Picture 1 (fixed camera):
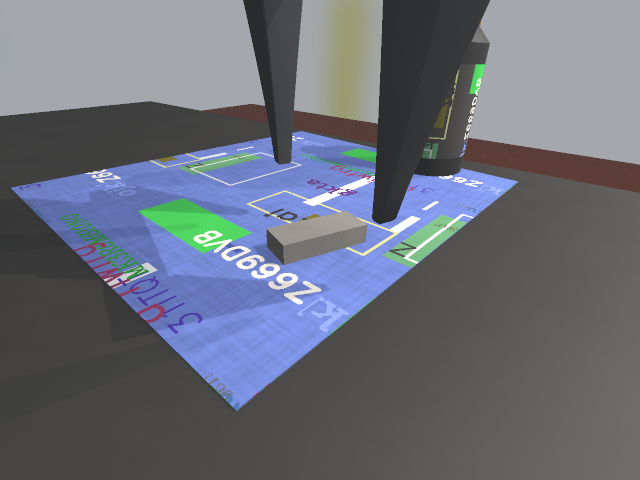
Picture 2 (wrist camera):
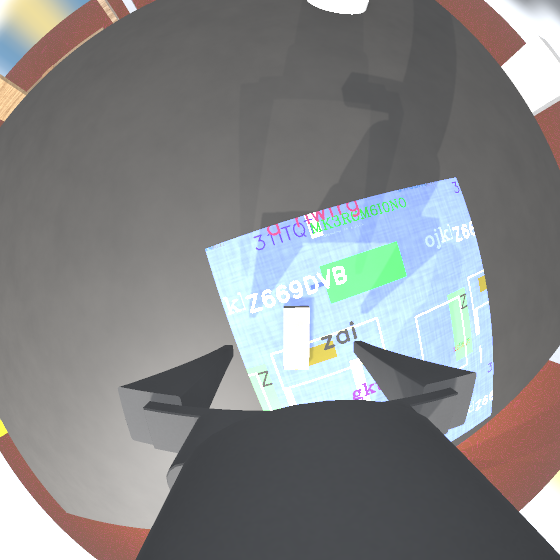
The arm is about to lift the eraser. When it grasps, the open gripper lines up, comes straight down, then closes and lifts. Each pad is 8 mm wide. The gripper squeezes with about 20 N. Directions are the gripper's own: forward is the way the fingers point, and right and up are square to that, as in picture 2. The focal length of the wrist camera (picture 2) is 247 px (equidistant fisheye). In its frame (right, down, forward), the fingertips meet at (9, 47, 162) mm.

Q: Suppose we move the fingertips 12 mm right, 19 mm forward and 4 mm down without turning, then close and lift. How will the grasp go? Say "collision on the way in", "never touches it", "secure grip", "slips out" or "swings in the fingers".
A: never touches it

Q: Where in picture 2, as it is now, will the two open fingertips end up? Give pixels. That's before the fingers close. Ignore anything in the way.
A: (254, 347) and (361, 342)

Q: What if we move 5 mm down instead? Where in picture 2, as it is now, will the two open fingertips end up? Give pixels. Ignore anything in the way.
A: (233, 356) and (353, 352)

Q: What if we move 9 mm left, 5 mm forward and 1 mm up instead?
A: (222, 346) and (339, 344)
